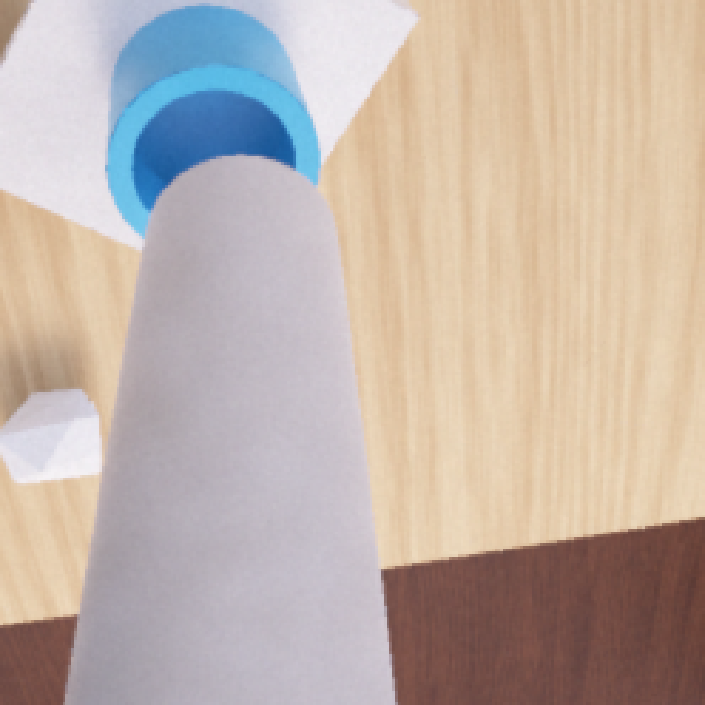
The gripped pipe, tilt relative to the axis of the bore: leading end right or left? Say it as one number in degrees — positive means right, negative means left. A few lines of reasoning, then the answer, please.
Leading end at (241,244)
50 mm back along its center line: (237,399)
If it were straight, that would be at (269,407)
The difference has a component of 30.2 px left
At about 7.29 px/mm, that's 30.2 / 7.29 = 4.1 mm
Its tail end leans asin(4.1 / 50) = 5° that way, so its leading end points right
Answer: 5

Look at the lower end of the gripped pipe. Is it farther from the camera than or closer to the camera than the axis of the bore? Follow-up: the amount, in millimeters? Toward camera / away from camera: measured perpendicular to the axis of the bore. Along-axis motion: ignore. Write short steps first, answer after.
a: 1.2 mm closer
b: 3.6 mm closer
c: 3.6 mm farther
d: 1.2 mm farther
Leading end at (241,244), bore at (214,166)
Gap along the axis ≈ 44.2 mm
Pushed straight in, it lands at (224,148)
Its miss has a component of 16.3 px closer to the camera
Scale that way ≈ 4.48 px/mm
Offset = 16.3 / 4.48 = 3.6 mm
Answer: b

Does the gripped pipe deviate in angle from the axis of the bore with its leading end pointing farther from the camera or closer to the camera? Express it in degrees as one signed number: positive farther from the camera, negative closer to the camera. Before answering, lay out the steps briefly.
Leading end at (241,244)
50 mm back along its center line: (237,399)
If it were straight, that would be at (269,407)
The difference has a component of 11.4 px closer to the camera
At about 6.01 px/mm, that's 11.4 / 6.01 = 1.9 mm
Its tail end leans asin(1.9 / 50) = 2° that way, so its leading end points farther from the camera
Answer: 2

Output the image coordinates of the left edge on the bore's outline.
(132,180)

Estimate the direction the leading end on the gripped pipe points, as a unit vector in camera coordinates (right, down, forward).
[-0.01, -0.61, 0.79]

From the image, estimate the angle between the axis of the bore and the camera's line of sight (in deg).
23°

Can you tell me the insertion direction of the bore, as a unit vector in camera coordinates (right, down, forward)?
[-0.10, -0.63, 0.77]
